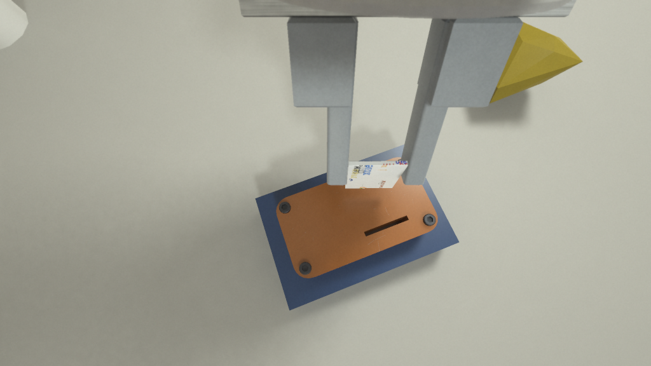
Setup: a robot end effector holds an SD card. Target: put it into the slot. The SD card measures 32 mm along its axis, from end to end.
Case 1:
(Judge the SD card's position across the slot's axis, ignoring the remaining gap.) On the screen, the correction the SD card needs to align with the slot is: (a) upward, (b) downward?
(b) downward
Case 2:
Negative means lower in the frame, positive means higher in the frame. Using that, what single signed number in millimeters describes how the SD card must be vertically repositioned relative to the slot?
-19.0 mm
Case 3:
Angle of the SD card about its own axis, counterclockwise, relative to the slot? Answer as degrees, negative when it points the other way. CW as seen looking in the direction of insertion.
-21
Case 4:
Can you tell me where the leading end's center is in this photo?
(368, 186)
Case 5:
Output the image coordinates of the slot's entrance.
(386, 225)
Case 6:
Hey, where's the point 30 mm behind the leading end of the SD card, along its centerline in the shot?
(377, 165)
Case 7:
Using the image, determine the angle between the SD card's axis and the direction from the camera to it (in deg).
18 degrees
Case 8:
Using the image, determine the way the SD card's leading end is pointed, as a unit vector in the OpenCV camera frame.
[0.03, 0.31, 0.95]
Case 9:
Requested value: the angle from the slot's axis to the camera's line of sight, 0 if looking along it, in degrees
14 degrees
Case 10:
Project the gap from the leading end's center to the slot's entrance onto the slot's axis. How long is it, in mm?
Can't tell exactly from nearly end-on: about 0 to 16 mm. A look from the side would settle it.
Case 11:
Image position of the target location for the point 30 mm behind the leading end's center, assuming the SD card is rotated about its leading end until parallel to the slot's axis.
(377, 165)
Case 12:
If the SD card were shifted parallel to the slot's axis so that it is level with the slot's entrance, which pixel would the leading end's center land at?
(366, 191)
